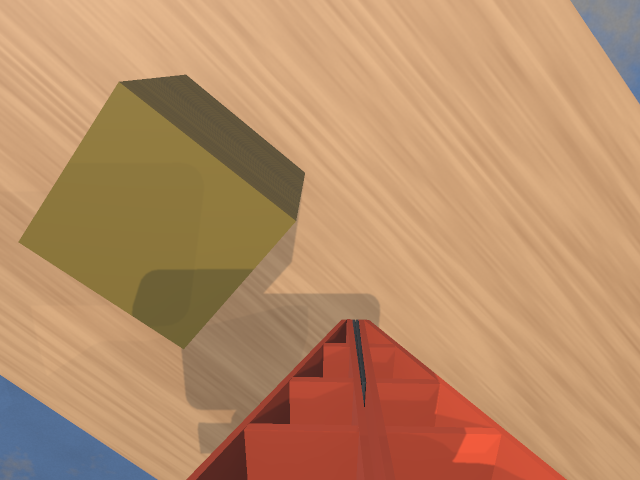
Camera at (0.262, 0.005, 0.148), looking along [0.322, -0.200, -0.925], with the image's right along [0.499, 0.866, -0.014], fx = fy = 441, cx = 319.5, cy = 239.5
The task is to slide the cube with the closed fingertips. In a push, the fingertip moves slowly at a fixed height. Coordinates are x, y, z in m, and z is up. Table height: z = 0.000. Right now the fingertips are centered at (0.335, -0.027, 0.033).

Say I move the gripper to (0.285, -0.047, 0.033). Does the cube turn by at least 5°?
No

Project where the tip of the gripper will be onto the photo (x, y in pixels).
(208, 235)

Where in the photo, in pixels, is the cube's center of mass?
(184, 201)

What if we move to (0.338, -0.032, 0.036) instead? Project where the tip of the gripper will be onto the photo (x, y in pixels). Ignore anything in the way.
(344, 355)

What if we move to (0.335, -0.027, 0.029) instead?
(353, 329)

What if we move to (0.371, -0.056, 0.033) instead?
(329, 447)

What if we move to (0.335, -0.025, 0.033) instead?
(360, 335)
